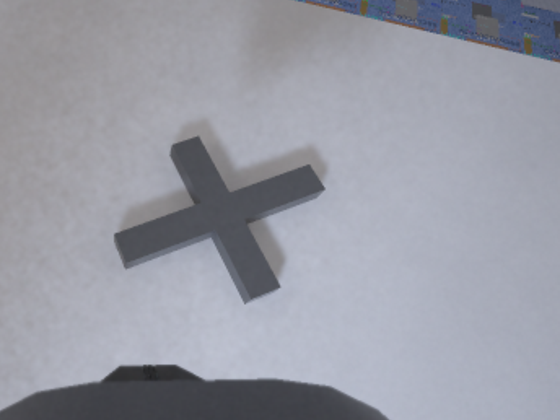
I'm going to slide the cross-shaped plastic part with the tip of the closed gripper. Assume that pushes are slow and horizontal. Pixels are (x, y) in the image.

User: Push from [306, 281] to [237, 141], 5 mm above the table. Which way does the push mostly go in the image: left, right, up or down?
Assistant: up

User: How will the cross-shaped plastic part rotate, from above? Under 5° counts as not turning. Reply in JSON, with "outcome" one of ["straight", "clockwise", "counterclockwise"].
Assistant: {"outcome": "counterclockwise"}
